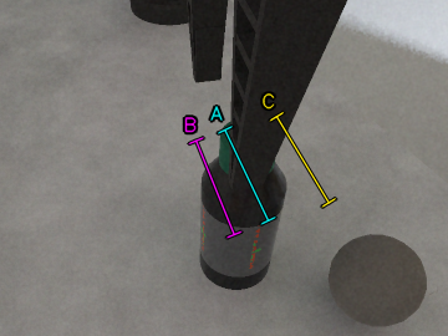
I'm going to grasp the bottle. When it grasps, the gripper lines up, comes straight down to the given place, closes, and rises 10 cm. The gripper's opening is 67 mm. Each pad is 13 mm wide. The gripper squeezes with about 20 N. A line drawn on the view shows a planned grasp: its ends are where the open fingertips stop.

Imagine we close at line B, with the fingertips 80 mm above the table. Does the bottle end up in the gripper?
No
